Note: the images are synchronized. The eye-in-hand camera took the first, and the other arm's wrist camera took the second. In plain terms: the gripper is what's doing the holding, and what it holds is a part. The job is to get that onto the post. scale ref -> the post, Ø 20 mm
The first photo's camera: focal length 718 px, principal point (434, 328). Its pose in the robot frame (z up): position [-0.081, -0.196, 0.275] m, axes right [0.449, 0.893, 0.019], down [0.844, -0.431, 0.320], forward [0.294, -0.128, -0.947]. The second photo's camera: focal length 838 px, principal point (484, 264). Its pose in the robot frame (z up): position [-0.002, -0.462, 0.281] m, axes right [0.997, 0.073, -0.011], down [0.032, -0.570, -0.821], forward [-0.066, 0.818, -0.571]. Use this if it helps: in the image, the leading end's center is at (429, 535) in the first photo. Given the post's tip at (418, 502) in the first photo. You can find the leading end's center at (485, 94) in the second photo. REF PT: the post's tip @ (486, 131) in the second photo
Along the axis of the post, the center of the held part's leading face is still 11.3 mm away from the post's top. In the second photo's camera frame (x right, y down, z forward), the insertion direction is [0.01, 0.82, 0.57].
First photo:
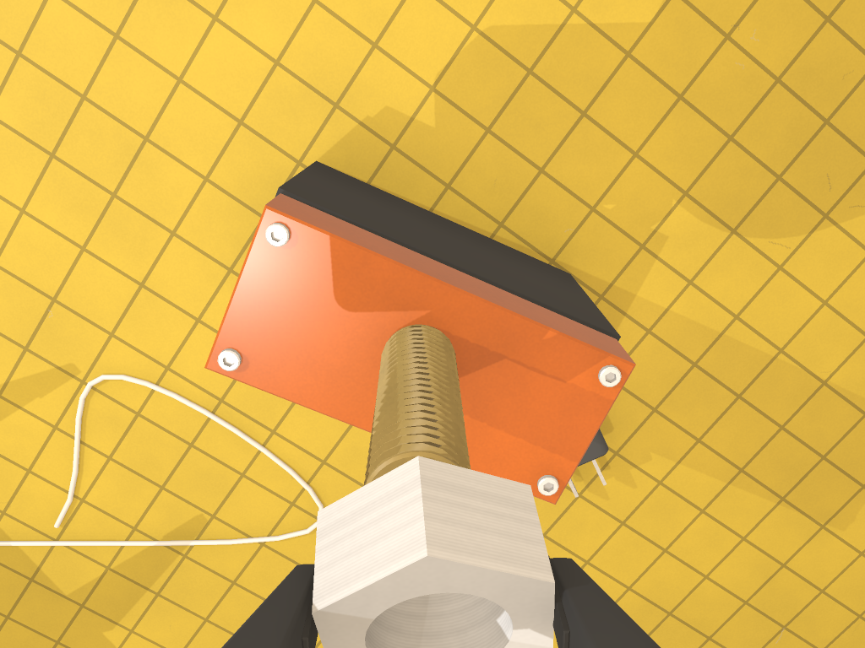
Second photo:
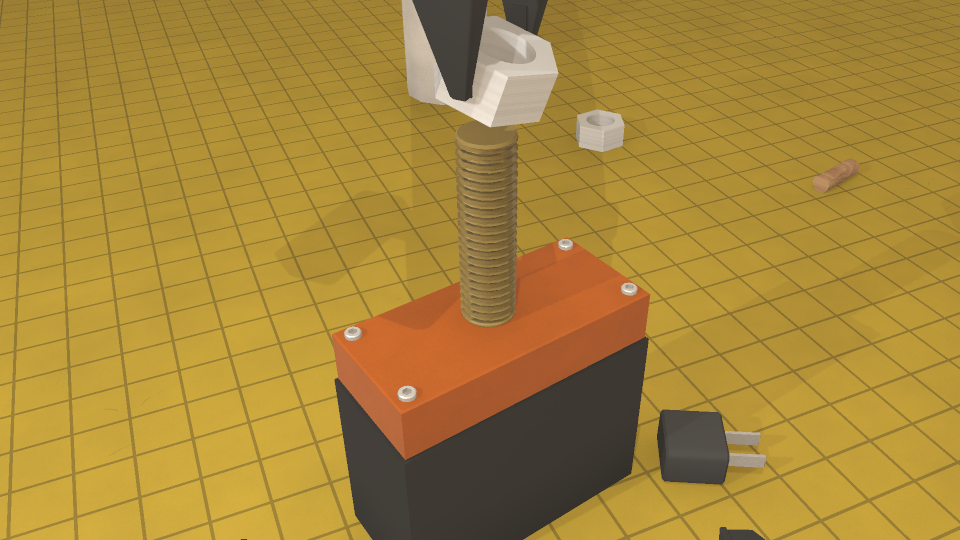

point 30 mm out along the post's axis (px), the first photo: (417, 626)
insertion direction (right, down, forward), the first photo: [-0.02, -0.32, 0.95]
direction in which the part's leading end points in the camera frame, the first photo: [-0.08, -0.60, 0.80]
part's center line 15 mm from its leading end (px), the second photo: (500, 50)
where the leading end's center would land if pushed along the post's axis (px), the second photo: (485, 128)
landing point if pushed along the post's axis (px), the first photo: (428, 496)
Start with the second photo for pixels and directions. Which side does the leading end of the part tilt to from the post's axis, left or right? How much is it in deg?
left, 17°
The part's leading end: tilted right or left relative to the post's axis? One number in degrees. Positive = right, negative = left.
-17
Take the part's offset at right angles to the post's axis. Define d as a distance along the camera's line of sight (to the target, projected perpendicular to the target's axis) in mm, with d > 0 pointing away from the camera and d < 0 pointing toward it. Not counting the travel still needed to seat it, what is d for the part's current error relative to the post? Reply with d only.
2
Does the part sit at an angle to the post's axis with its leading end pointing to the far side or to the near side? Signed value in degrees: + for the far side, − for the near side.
6
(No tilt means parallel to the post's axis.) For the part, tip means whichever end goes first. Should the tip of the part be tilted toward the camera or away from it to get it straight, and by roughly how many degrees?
Toward the camera, 6°
